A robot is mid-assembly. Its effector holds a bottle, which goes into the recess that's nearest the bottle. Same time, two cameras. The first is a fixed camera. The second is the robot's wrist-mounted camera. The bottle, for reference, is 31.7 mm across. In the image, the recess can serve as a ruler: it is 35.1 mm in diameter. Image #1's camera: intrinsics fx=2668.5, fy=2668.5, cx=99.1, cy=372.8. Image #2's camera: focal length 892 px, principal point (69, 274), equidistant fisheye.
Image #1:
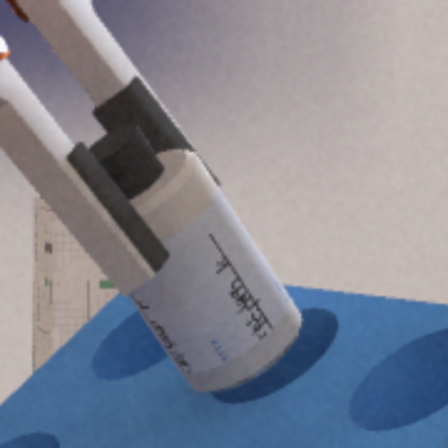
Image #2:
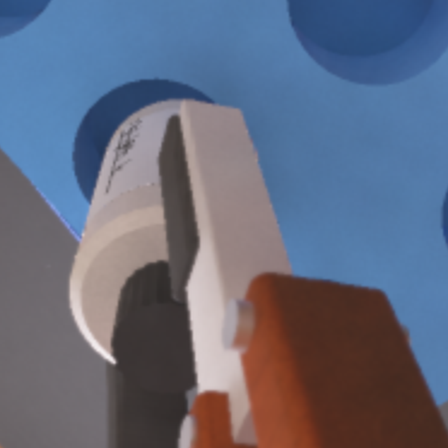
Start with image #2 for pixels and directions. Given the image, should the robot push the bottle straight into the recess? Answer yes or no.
No. Tilt the bottle's rear end 3° toward the camera, pivoting on its leading end. Shift the bottle 6 mm left. Then slide it straight in.
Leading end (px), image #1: (248, 355)
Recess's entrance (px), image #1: (273, 355)
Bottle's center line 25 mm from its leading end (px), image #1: (194, 274)
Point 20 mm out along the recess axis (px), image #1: (232, 291)
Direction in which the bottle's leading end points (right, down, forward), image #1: [0.53, 0.77, 0.35]
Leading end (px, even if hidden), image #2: (182, 169)
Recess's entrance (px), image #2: (156, 161)
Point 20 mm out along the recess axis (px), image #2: (148, 197)
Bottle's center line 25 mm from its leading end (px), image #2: (177, 225)
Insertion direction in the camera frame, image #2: [0.17, -0.45, 0.88]
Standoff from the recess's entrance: 3 mm
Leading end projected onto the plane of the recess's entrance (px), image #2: (182, 165)
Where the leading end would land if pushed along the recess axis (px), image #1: (254, 363)
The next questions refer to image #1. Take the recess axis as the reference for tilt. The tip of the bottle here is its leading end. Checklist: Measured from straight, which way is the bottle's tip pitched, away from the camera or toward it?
The tip is pitched 3° toward the camera.
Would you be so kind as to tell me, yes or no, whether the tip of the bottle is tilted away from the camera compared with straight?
No
